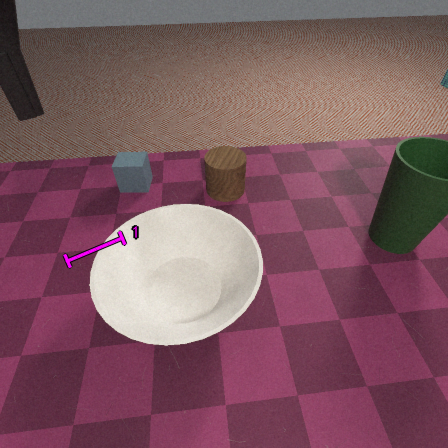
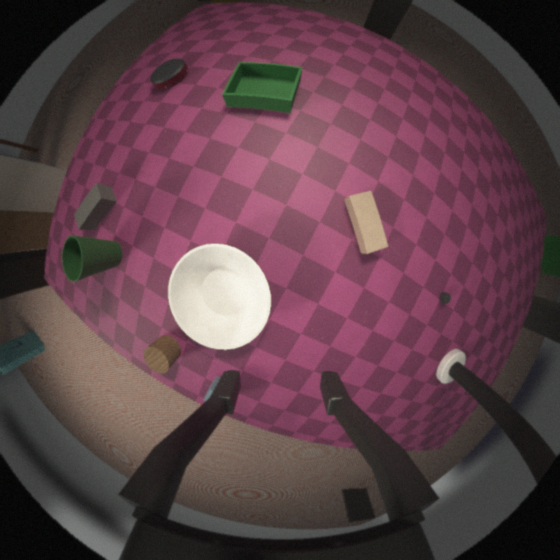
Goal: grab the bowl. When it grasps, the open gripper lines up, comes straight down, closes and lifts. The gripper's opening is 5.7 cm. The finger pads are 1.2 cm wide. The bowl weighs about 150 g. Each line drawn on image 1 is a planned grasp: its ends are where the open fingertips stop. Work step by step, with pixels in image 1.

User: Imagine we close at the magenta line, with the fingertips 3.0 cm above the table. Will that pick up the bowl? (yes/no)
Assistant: Open fingertips: (67, 261) and (122, 238)
Way in: a finger hits the bowl at (125, 223).
Answer: no
